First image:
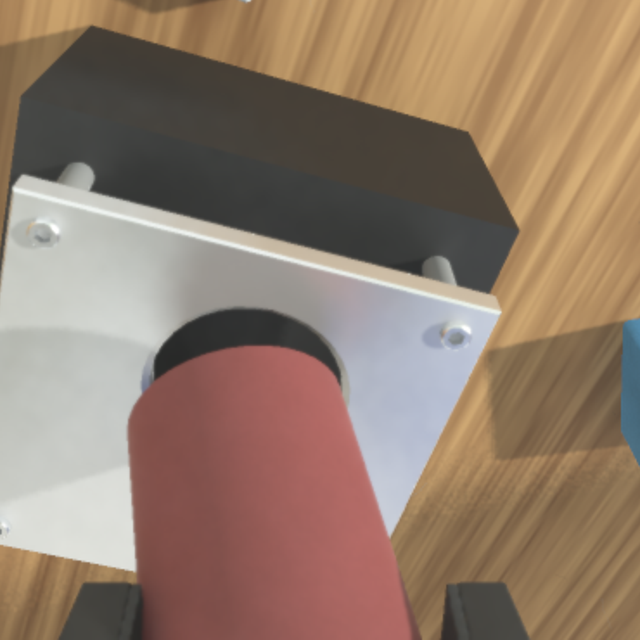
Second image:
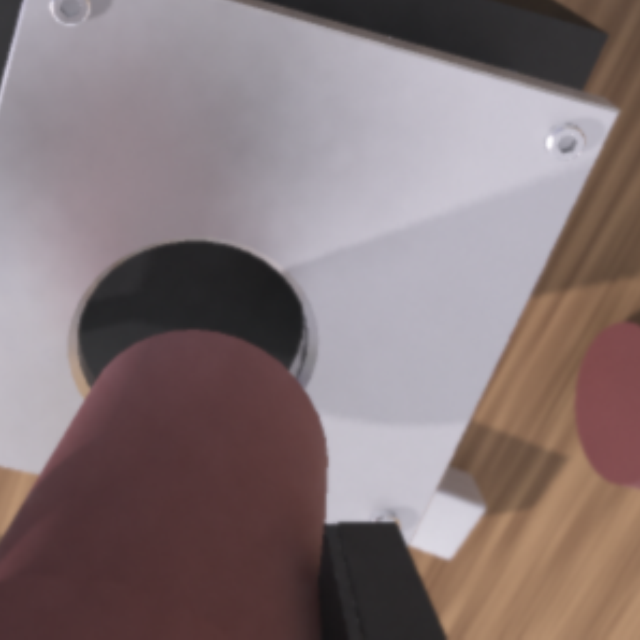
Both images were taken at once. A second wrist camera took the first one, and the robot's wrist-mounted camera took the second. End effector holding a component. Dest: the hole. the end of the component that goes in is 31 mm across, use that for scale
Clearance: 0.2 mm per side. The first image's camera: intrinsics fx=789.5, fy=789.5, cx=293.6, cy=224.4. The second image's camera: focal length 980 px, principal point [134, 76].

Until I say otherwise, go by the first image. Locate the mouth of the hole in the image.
[245, 393]

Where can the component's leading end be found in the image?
[237, 419]

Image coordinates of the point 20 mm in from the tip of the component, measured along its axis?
[262, 549]

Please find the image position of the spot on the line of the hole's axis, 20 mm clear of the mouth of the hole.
[236, 487]

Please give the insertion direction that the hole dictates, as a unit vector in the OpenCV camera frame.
[0.01, -0.46, 0.89]

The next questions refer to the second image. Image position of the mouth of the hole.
[193, 348]

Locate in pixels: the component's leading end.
[200, 450]

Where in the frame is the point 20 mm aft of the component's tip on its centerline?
[172, 544]

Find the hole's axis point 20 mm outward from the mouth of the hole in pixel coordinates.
[204, 452]

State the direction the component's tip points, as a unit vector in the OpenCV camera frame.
[0.21, -0.12, 0.97]

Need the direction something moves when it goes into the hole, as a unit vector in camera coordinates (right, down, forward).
[-0.01, -0.33, 0.94]

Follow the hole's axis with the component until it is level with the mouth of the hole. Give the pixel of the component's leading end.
[194, 385]

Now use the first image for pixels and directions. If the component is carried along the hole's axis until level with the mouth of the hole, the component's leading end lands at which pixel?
[242, 364]

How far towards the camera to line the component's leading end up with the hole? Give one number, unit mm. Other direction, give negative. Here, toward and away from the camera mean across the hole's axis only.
-5.9

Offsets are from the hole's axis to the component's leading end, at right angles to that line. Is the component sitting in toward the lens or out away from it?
in

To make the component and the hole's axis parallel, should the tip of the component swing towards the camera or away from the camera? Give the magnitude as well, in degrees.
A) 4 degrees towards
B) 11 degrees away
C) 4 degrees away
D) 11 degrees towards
B

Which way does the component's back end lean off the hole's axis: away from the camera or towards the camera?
Away

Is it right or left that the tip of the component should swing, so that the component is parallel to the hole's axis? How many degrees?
14 degrees right

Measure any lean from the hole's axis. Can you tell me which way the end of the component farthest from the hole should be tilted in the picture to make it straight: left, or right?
Left

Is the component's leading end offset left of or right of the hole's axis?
Left

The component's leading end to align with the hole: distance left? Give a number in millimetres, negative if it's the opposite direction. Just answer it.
-0.9

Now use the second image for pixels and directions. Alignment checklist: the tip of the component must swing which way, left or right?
left

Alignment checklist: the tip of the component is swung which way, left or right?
right
